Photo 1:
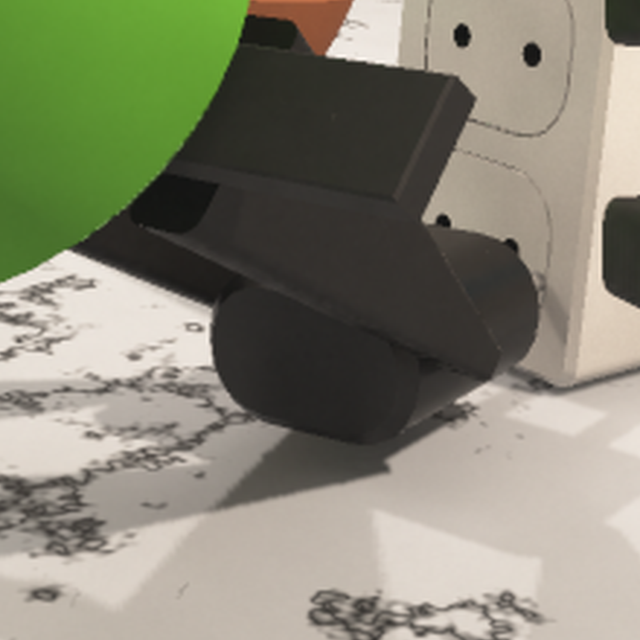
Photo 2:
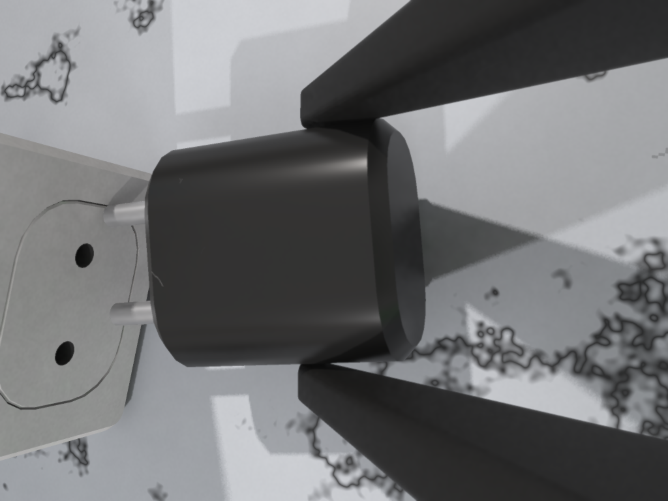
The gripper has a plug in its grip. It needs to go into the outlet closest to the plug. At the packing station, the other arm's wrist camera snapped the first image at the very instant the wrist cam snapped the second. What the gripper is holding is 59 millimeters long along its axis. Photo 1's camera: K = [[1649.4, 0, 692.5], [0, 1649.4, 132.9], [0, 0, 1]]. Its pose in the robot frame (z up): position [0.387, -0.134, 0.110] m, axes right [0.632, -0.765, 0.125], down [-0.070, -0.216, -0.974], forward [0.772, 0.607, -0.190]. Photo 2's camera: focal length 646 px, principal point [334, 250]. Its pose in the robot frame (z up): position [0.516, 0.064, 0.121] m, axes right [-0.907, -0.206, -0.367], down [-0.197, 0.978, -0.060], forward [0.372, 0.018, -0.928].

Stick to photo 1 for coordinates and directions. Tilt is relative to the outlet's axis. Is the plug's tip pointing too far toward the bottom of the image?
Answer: No
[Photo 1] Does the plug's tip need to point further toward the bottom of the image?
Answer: Yes
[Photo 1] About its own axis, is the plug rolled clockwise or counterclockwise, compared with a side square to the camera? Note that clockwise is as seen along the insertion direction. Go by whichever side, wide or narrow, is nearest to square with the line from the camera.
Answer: clockwise
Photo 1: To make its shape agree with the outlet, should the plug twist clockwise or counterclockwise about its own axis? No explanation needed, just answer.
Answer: clockwise
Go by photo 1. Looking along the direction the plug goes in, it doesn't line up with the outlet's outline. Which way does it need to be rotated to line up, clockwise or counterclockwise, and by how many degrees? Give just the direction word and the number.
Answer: clockwise 3
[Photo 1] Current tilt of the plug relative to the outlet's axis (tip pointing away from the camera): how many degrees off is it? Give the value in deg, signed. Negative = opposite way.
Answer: 15
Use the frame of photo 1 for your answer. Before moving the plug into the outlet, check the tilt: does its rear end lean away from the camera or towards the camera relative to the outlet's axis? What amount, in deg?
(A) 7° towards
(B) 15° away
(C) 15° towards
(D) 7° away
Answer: C
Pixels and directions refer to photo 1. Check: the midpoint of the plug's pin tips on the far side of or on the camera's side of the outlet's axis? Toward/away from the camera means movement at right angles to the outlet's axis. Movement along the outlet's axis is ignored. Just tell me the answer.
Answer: camera's side
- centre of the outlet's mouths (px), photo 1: [476, 237]
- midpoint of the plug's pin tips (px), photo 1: [492, 272]
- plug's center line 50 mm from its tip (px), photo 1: [335, 345]
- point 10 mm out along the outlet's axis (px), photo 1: [437, 244]
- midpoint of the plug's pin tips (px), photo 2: [112, 265]
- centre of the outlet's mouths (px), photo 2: [74, 304]
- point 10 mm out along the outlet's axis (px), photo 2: [115, 316]
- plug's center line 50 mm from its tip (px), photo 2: [357, 242]
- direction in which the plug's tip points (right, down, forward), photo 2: [-0.94, 0.08, 0.33]
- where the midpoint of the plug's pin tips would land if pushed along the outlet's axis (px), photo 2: [99, 262]
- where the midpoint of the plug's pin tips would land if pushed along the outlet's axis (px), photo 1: [504, 270]
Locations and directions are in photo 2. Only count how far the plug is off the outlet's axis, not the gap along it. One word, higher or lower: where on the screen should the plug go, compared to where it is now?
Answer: lower
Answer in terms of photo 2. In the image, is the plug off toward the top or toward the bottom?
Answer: Top
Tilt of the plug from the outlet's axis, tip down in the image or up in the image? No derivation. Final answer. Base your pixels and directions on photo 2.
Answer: down
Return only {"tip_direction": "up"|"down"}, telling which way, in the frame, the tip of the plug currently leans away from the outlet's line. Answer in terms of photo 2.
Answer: {"tip_direction": "down"}
